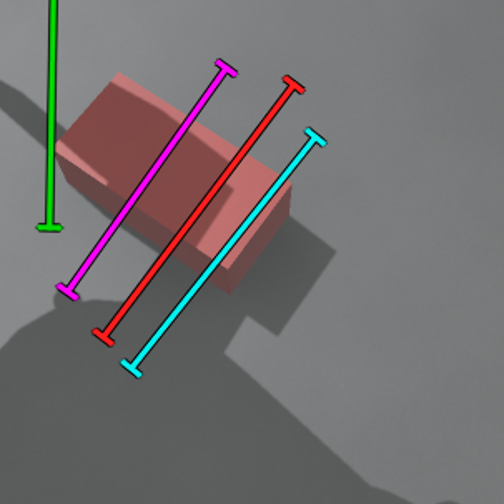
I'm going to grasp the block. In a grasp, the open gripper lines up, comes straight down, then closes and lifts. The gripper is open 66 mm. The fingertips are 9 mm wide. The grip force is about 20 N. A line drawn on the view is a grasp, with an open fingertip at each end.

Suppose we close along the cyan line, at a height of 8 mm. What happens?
It's held firmly, and lifts cleanly.
